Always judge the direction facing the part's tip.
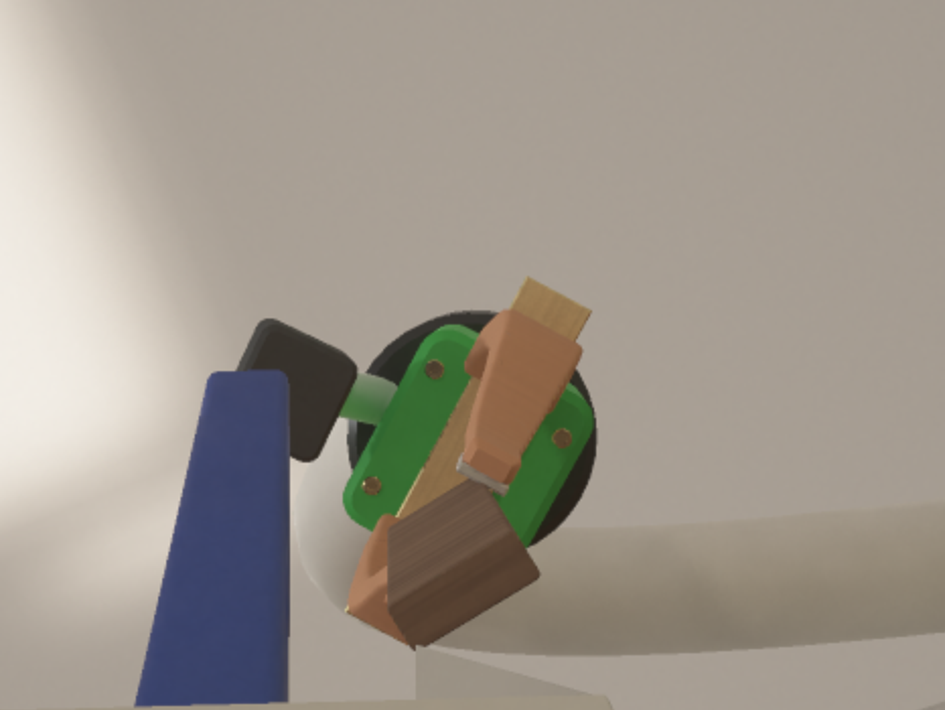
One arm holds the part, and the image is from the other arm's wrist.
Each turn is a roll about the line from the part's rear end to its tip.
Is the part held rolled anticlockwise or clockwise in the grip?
clockwise
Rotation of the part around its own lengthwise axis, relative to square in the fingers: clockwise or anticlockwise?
clockwise
